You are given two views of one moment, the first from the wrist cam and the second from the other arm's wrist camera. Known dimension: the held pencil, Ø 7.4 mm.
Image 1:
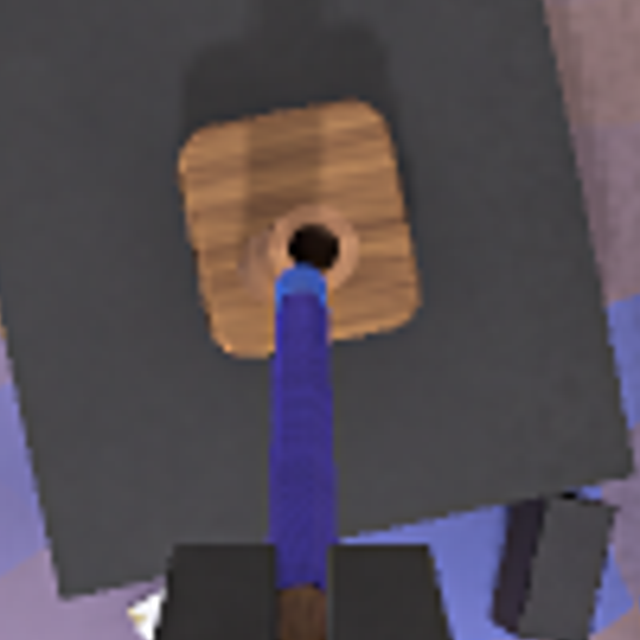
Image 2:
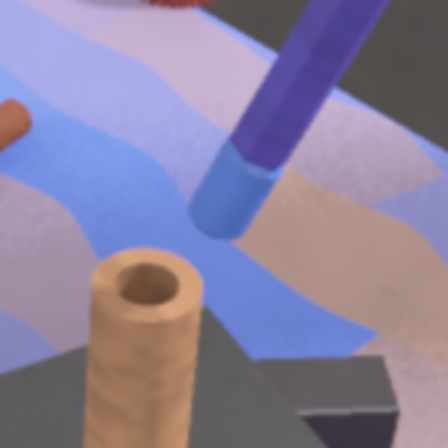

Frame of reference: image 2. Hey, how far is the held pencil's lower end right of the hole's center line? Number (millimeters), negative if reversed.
7.0

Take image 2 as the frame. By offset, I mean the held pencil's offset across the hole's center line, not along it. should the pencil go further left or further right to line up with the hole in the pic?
further left

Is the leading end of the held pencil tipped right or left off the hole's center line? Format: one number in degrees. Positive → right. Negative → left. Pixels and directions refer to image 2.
-21

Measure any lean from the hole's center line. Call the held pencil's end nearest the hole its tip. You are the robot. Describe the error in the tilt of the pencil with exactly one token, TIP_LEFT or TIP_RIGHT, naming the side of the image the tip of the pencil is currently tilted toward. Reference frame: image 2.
TIP_LEFT
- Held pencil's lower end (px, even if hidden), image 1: [301, 287]
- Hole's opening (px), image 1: [314, 248]
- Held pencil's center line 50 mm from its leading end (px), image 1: [301, 419]
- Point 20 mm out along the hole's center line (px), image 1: [331, 240]
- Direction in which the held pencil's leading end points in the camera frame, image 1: [-0.01, -0.45, 0.89]
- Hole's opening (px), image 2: [147, 284]
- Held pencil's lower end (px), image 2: [212, 223]
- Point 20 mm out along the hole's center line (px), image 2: [157, 148]
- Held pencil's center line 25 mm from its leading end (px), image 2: [316, 55]
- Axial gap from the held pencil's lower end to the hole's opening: 10.5 mm
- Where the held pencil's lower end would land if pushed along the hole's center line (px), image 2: [205, 292]
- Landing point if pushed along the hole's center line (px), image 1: [293, 290]

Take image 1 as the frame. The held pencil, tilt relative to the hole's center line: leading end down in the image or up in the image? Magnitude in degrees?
Up, 20°

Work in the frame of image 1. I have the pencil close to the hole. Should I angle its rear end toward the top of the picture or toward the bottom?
Top

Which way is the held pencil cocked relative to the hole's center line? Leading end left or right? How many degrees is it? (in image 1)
Right, 6°
